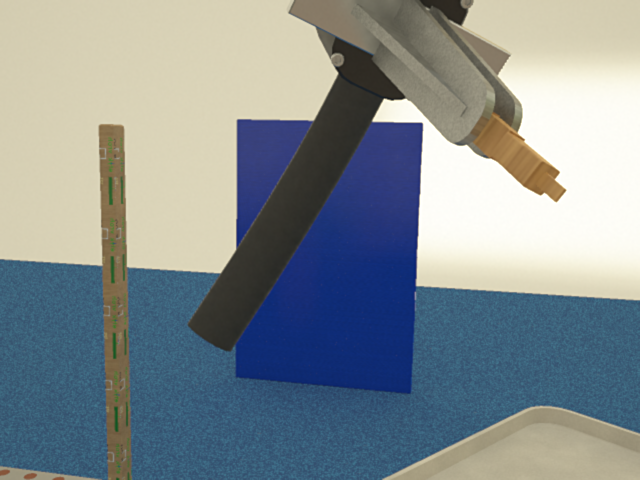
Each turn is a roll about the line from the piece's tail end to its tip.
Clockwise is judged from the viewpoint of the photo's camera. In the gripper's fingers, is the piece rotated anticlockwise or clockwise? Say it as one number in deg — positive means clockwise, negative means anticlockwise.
5
